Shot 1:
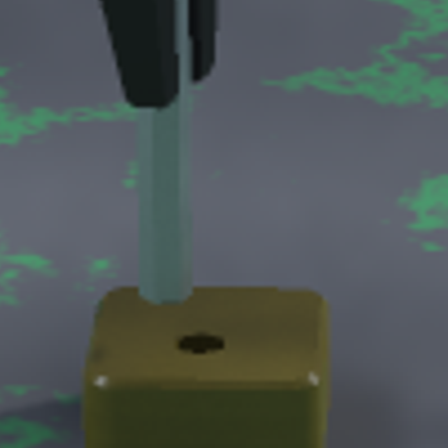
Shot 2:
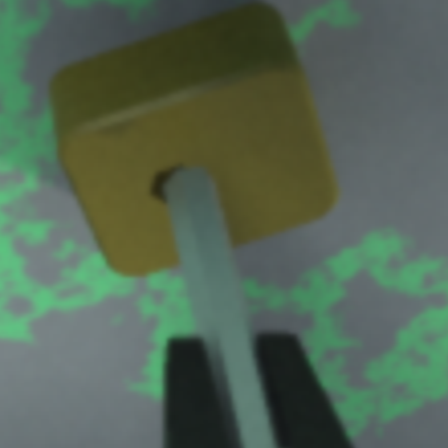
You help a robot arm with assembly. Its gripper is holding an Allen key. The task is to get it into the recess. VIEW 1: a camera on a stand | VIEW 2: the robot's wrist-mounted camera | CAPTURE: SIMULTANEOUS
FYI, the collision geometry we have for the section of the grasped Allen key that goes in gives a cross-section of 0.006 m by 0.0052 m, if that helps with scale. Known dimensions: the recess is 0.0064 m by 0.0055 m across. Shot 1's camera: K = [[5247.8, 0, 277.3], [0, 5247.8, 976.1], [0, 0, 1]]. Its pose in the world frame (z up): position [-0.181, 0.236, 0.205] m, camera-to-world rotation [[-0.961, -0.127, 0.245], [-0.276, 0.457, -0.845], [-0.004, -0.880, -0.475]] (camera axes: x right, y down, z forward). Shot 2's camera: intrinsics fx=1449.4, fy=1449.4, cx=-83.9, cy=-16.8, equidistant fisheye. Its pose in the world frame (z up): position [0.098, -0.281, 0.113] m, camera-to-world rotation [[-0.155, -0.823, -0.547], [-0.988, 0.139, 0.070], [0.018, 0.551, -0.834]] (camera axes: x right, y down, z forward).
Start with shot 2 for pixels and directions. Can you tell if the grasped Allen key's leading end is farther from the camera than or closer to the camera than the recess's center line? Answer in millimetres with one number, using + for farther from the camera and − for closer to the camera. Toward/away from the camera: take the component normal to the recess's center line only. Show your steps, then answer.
Shot 2: tip at (188, 183), recess at (174, 185)
Shot 1: tip at (166, 297), recess at (199, 343)
Let g be the gap along the axis, d the offset away from shot 2's camera, and s the offset to the right in shot 2
s ≈ 1.7 mm
In shot 2 it looks 0.2 mm out along the axis: 0.68 g + 0.73 d - 0.01 s = 0.2
In shot 1 it looks 5.2 mm out along the axis: 0.93 g - 0.06 d + 0.36 s = 5.2
Solving: g = 4.7 mm, d = -4.1 mm
Answer: -4.1
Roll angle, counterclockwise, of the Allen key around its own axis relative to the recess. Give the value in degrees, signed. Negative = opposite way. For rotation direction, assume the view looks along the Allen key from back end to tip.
-21
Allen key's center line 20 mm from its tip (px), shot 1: (163, 128)
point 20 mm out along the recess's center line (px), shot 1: (197, 175)
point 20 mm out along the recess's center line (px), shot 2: (202, 306)
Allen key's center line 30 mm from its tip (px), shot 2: (236, 381)
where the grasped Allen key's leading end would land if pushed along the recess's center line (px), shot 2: (182, 156)
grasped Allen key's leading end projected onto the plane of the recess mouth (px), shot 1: (166, 336)
